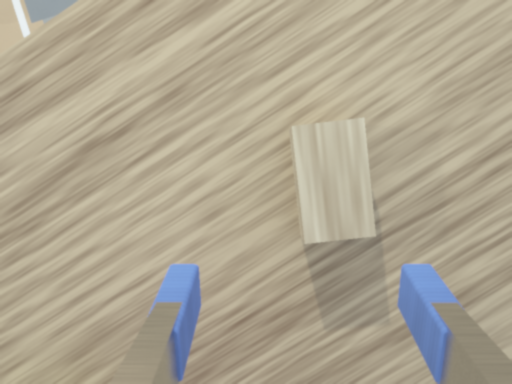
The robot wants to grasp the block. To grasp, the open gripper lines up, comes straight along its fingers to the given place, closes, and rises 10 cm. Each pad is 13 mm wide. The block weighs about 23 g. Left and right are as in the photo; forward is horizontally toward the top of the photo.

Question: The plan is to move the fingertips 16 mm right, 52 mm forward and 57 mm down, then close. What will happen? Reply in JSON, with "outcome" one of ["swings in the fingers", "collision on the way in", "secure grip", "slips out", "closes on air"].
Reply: {"outcome": "secure grip"}
